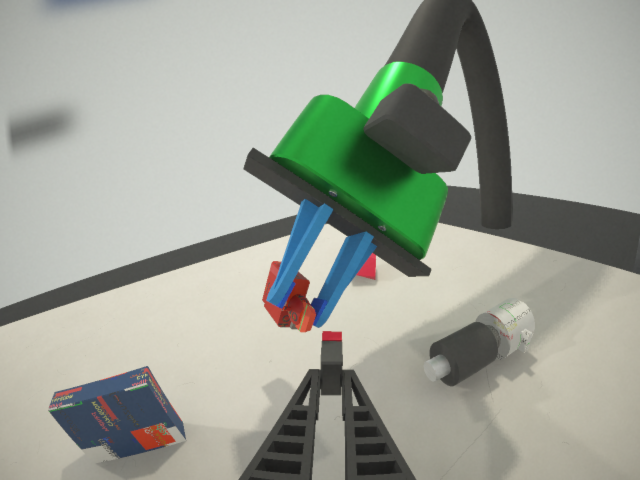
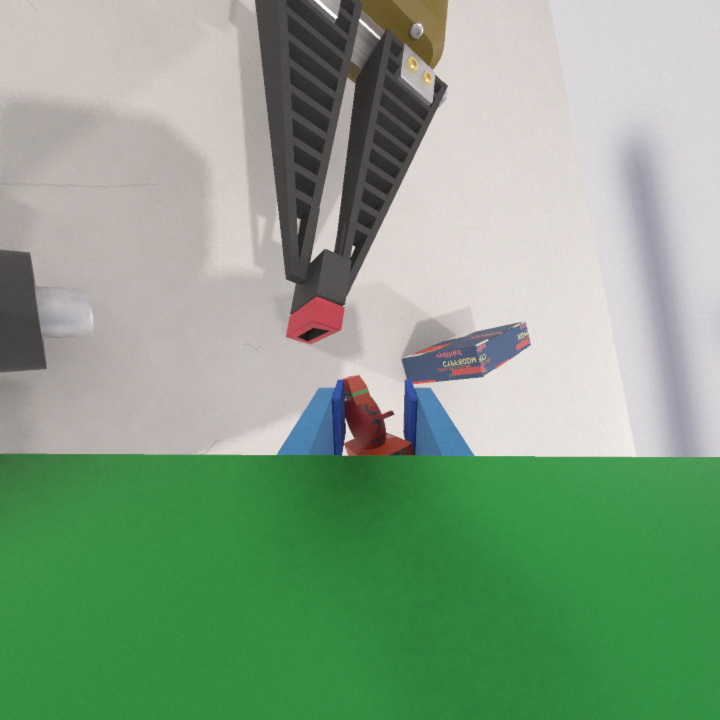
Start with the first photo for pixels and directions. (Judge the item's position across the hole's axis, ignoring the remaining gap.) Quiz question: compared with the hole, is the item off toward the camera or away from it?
Toward it

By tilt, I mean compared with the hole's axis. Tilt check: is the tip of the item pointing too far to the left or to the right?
right

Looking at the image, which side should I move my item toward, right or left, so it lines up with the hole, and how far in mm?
Right, 11.7 mm

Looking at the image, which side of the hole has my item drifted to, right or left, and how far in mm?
Left, 11.7 mm

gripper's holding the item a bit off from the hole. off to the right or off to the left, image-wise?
to the left
